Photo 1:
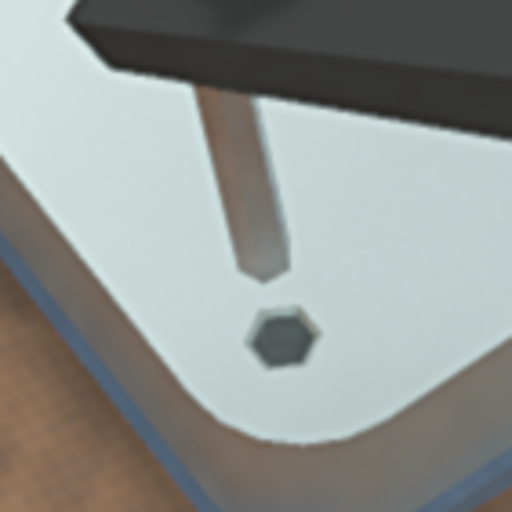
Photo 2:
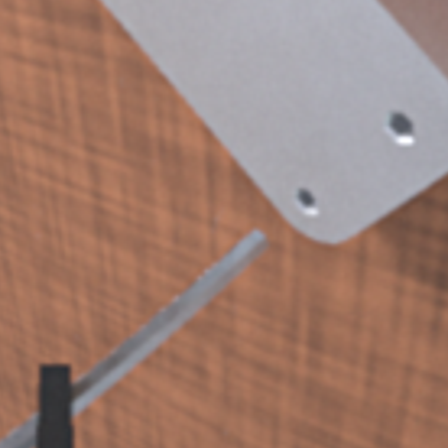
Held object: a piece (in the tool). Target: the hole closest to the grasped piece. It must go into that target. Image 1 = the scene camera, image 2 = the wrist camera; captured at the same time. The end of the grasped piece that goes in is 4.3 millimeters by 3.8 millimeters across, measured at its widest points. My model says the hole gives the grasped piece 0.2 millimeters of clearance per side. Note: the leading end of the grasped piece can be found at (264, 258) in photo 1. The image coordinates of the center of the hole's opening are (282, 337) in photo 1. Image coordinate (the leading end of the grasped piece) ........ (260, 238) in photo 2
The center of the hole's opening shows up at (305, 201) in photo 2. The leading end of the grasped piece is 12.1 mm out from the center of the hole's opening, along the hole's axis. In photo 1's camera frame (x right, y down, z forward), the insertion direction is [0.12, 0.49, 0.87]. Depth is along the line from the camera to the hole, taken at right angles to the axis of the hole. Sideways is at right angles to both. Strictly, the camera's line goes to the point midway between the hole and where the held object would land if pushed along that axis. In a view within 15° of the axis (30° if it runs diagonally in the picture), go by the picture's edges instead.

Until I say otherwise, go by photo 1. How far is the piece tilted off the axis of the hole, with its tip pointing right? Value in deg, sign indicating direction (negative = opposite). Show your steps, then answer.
Tip at (264, 258)
20 mm back along its center line: (235, 133)
If it were straight, that would be at (244, 120)
The difference has a component of 11.2 px left
At about 14.82 px/mm, that's 11.2 / 14.82 = 0.8 mm
Its tail end leans asin(0.8 / 20) = 2° that way, so its tip points right
Answer: 2
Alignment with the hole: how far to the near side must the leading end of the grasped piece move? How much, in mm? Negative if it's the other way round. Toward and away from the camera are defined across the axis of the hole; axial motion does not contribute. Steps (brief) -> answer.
Photo 1: tip at (264, 258), hole at (282, 337)
Photo 2: tip at (260, 238), hole at (305, 201)
Let g be the gap along the axis, d the offset away from photo 1's camera, and s the offset to the right in photo 1
s ≈ -0.5 mm
In photo 1 it looks 5.8 mm out along the axis: 0.46 g + 0.89 d = 5.8
In photo 2 it looks 9.9 mm out along the axis: 0.8 g - 0.31 d - 0.51 s = 9.9
Solving: g = 12.1 mm, d = 0.2 mm
Answer: 0.2
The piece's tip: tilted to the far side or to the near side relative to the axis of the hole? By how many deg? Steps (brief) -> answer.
Tip at (264, 258)
20 mm back along its center line: (235, 133)
If it were straight, that would be at (244, 120)
The difference has a component of 11.9 px to the near side
At about 12.82 px/mm, that's 11.9 / 12.82 = 0.9 mm
Its tail end leans asin(0.9 / 20) = 3° that way, so its tip points to the far side
Answer: 3° to the far side
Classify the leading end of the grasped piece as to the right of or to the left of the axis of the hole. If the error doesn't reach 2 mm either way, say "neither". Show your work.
Tip at (264, 258), hole at (282, 337)
Gap along the axis ≈ 12.1 mm
Pushed straight in, it lands at (276, 336)
Its miss has a component of 6.4 px left
Scale that way ≈ 13.6 px/mm
Offset = 6.4 / 13.6 = 0.5 mm
Answer: neither
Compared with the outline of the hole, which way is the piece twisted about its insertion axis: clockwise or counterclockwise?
It's twisted counterclockwise.
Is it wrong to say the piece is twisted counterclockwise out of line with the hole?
No
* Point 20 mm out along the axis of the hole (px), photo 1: (264, 207)
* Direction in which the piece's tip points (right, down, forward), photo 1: [0.15, 0.44, 0.88]
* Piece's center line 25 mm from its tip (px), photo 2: (156, 330)
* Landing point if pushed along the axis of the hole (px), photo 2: (303, 200)
